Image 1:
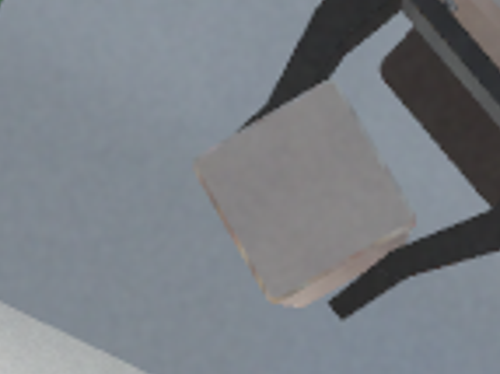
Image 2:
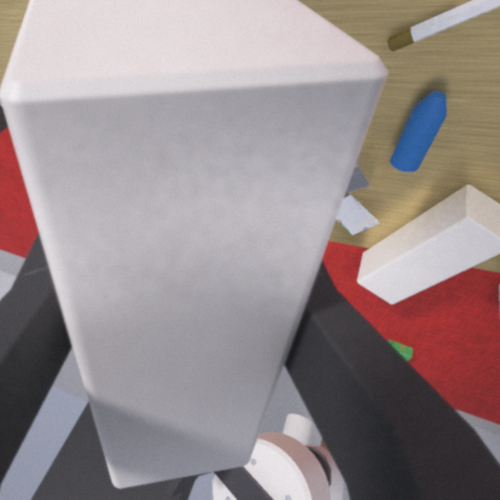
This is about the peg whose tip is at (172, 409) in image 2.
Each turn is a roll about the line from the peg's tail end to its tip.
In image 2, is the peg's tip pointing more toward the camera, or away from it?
away
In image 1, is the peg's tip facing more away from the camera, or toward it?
toward
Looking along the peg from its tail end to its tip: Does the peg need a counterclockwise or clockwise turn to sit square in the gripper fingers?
clockwise
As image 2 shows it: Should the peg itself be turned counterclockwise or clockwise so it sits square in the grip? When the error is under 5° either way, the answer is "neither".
clockwise
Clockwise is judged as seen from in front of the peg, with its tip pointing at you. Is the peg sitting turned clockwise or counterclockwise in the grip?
clockwise
